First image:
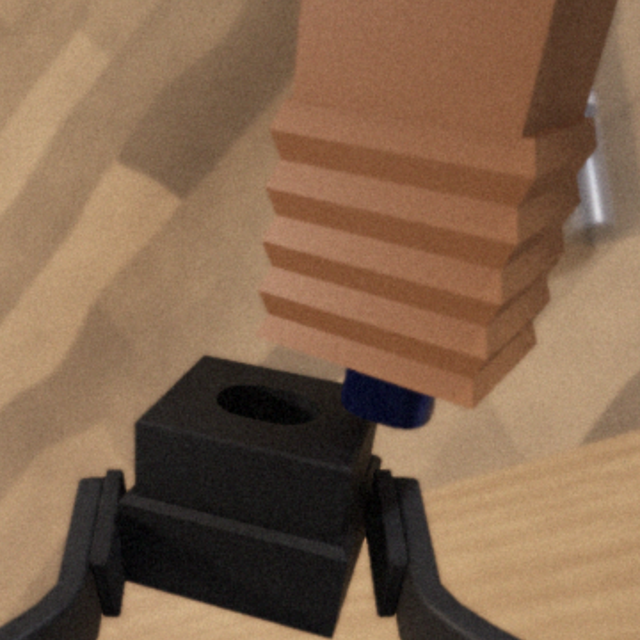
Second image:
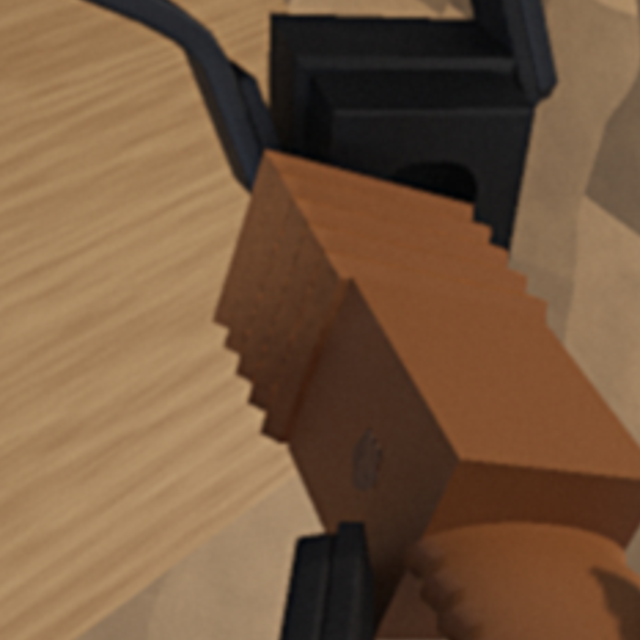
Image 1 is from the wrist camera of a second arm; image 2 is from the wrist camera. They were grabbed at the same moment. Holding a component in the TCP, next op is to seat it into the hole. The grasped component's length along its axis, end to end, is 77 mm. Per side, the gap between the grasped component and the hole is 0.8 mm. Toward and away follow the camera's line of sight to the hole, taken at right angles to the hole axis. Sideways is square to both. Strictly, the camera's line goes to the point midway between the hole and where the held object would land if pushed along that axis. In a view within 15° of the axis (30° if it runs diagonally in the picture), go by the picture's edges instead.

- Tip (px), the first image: [385, 409]
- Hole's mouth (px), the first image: [267, 403]
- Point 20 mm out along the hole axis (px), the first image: [285, 237]
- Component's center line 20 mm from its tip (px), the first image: [417, 241]
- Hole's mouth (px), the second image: [429, 197]
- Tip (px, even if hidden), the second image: [322, 224]
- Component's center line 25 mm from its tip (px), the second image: [390, 339]
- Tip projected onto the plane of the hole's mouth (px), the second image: [318, 217]
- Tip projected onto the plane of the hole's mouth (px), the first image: [383, 420]
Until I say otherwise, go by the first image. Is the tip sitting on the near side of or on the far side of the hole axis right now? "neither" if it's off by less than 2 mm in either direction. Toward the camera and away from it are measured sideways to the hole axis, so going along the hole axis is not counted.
neither
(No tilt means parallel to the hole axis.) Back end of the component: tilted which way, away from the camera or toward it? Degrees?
Toward the camera, 2°
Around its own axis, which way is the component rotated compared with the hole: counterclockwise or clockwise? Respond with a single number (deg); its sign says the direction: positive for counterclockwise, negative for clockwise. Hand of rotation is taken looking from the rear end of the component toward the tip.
-17
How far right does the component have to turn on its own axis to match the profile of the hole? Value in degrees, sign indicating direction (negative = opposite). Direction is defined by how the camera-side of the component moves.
17
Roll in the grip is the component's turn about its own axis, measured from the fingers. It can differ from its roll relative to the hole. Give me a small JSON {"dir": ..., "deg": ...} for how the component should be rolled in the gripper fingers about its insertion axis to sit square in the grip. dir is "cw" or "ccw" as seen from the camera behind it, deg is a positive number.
{"dir": "ccw", "deg": 27}
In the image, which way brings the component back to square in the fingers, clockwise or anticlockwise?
anticlockwise
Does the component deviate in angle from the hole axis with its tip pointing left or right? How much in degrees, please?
1 deg right
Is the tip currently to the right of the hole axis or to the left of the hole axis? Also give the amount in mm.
14 mm right
